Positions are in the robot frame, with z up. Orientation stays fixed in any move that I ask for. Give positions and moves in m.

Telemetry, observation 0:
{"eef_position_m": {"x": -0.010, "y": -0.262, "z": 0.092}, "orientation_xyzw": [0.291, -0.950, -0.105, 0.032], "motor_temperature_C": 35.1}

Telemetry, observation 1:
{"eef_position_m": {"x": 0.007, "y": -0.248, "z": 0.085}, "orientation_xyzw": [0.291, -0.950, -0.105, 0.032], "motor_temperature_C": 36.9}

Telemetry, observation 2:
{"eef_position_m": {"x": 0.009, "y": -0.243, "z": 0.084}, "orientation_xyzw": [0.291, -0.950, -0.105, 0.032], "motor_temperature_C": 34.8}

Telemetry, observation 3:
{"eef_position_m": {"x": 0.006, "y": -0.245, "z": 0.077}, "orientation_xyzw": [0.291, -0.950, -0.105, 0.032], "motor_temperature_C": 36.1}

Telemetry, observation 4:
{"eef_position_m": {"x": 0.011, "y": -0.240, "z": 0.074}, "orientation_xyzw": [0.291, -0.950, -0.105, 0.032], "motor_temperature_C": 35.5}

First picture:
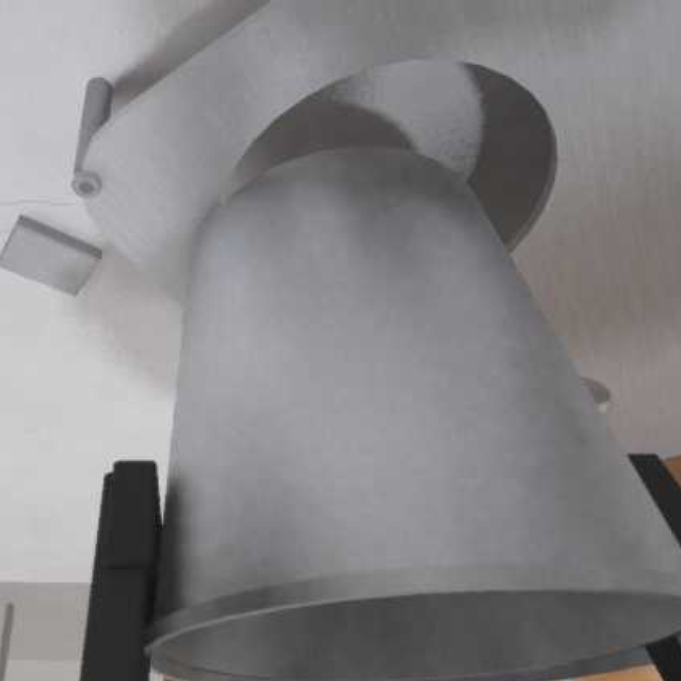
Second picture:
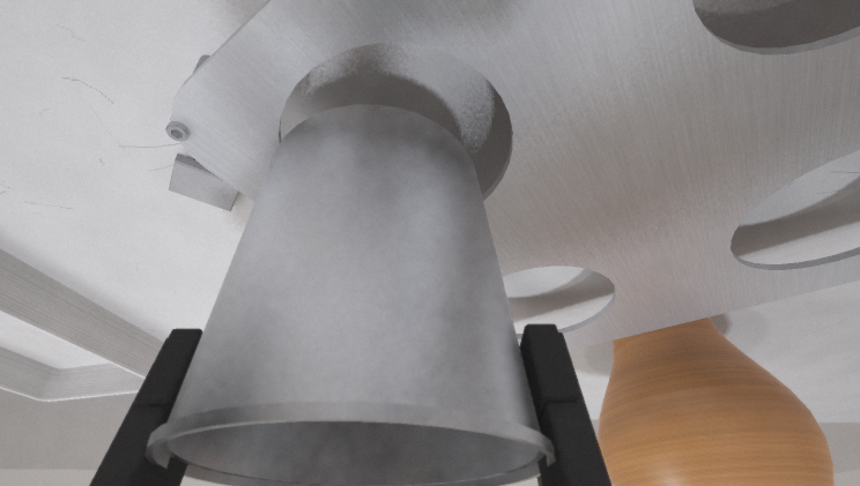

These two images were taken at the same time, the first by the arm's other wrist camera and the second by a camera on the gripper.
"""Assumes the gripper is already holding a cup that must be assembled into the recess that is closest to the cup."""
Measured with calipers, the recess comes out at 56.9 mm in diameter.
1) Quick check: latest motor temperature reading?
35.5 C
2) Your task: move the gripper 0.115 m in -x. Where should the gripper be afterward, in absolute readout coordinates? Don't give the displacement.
{"x": -0.104, "y": -0.240, "z": 0.074}
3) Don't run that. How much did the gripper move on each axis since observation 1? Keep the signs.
{"x": 0.004, "y": 0.008, "z": -0.011}
